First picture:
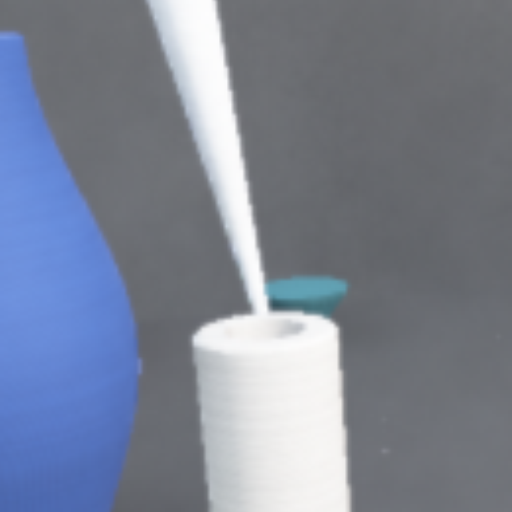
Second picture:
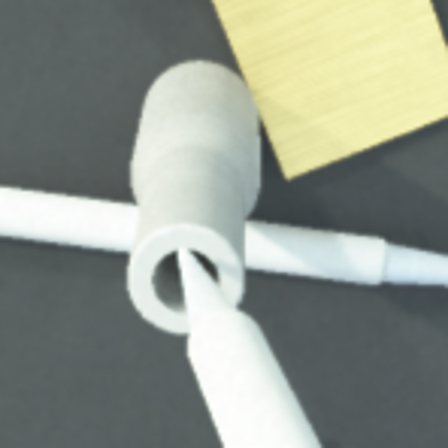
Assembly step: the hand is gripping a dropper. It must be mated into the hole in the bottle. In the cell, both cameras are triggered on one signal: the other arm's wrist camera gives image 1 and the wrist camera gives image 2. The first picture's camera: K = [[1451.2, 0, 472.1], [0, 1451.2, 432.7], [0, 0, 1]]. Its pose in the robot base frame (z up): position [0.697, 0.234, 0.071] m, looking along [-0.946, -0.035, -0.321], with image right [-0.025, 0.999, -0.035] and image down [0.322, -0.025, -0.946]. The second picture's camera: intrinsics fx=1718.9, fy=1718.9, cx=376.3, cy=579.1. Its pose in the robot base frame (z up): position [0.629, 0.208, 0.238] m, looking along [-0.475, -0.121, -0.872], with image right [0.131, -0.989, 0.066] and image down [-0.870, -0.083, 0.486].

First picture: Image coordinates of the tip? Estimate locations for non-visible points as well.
(261, 312)

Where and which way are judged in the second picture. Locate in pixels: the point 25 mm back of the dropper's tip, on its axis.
(212, 315)

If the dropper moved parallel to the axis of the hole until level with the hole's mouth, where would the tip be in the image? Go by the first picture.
(263, 341)

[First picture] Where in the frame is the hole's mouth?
(265, 329)

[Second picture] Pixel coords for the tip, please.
(183, 252)

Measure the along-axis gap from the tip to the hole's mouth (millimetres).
3

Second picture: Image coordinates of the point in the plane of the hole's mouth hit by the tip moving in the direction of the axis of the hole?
(184, 245)

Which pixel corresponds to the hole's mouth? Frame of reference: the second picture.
(186, 281)

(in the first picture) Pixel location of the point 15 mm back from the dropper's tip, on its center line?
(222, 159)

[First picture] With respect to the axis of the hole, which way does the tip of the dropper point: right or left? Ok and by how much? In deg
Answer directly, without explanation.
9.1° right

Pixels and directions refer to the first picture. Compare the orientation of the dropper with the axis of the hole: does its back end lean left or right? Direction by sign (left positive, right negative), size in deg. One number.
9.1

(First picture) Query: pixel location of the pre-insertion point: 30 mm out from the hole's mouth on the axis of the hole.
(239, 17)

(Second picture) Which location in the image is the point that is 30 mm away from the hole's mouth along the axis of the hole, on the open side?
(177, 374)

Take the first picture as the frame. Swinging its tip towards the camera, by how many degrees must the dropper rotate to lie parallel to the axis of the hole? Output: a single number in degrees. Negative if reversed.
2.1

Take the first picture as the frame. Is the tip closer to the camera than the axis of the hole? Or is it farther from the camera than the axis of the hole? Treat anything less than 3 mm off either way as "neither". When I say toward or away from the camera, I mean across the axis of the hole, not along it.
closer
